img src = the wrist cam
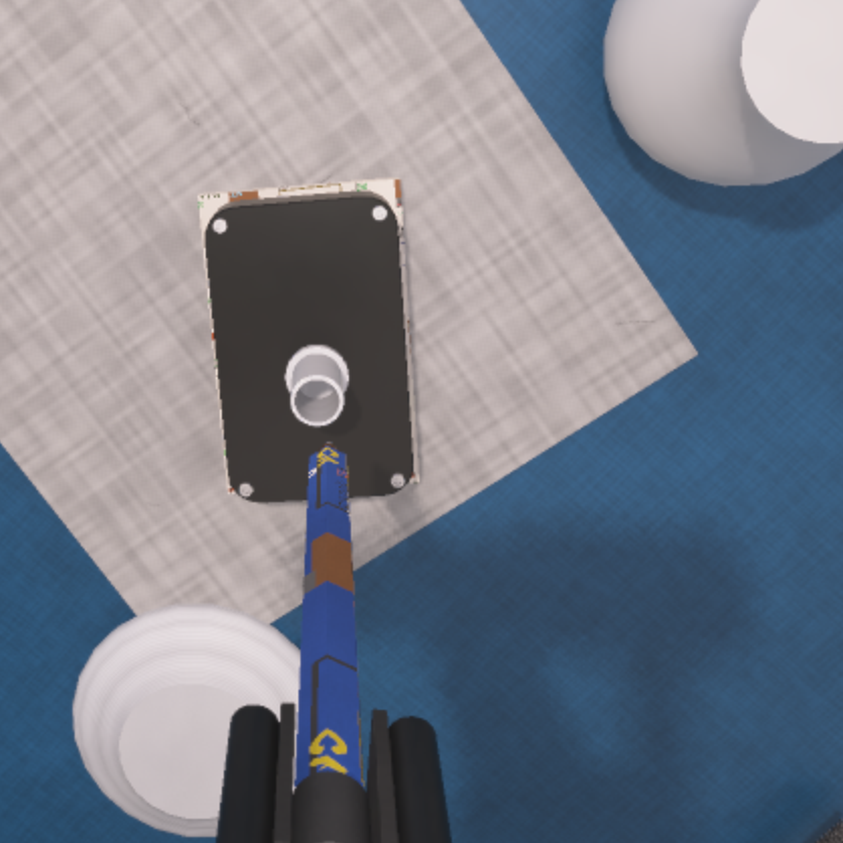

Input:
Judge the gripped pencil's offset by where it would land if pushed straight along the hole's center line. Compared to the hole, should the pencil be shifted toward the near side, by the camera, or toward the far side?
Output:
Toward the far side, 1 mm.
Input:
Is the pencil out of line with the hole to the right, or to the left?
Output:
right
